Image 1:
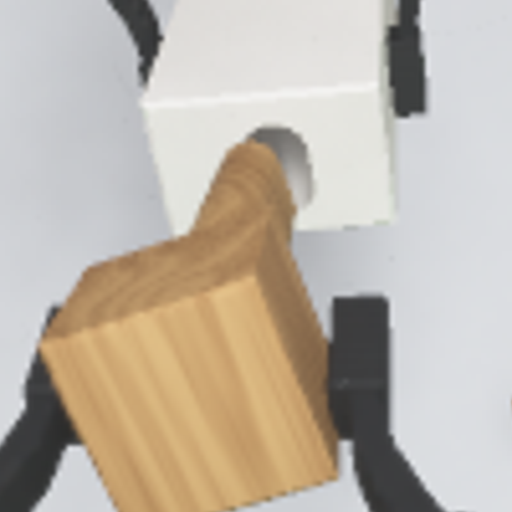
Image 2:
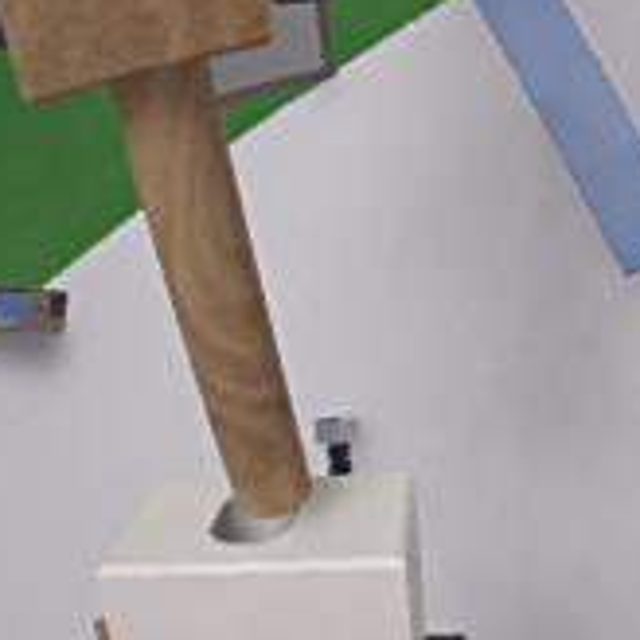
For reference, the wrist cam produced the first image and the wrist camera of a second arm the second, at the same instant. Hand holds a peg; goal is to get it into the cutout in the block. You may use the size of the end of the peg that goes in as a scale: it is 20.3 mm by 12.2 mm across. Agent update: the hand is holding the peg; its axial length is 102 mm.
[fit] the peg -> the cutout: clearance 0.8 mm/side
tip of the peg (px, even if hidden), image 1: (258, 189)
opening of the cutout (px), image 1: (277, 171)
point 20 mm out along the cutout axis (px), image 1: (268, 230)
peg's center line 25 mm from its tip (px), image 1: (246, 227)
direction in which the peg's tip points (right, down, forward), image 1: [-0.04, -0.17, 0.98]
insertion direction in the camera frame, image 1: [-0.02, -0.47, 0.88]
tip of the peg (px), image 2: (272, 480)
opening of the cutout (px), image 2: (256, 514)
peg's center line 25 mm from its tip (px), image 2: (234, 350)
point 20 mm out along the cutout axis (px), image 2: (240, 396)
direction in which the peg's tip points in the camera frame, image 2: [0.11, 0.76, 0.64]
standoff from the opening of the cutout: 5.8 mm
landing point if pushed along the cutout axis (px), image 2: (276, 513)
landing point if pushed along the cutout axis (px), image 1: (261, 173)
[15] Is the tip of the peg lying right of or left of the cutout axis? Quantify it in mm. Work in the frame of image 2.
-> right, 3.2 mm
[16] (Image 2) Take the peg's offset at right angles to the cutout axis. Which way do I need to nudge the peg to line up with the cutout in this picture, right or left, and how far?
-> Left, 3.2 mm
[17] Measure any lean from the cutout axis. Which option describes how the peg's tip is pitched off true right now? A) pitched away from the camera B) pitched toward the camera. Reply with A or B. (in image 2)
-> A
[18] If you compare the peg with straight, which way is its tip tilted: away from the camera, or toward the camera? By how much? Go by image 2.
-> Away from the camera, 17 degrees
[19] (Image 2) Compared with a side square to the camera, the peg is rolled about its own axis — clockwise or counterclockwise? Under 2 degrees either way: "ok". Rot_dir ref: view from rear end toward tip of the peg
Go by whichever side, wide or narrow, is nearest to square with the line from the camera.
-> clockwise
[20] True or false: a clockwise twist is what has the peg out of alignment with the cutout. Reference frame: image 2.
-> False
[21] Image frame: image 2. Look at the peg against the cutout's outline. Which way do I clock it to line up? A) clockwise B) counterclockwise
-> A
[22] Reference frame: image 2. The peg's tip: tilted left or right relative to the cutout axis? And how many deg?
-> right, 7 degrees
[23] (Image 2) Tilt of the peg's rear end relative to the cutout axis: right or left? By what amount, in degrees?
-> left, 7 degrees
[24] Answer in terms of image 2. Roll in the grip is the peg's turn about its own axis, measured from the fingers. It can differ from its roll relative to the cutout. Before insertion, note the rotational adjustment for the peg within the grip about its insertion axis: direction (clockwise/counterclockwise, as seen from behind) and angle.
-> Clockwise, 16°
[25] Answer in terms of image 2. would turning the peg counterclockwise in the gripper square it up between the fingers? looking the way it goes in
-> no
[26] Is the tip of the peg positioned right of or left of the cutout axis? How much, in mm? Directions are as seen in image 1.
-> left, 3.2 mm
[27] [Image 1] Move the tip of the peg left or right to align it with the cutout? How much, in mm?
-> right, 3.2 mm
